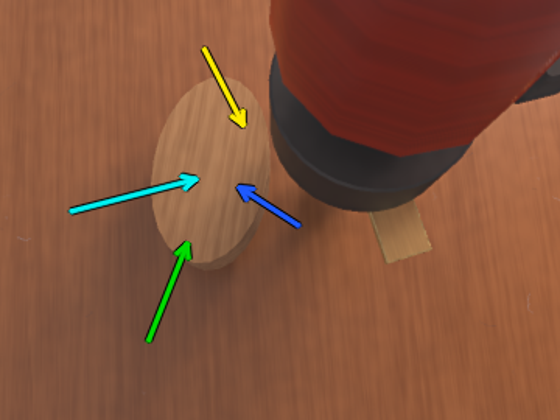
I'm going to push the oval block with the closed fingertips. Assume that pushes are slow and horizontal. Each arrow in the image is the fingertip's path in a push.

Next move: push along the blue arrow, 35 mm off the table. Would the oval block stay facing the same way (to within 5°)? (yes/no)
yes

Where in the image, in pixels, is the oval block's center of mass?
(214, 176)
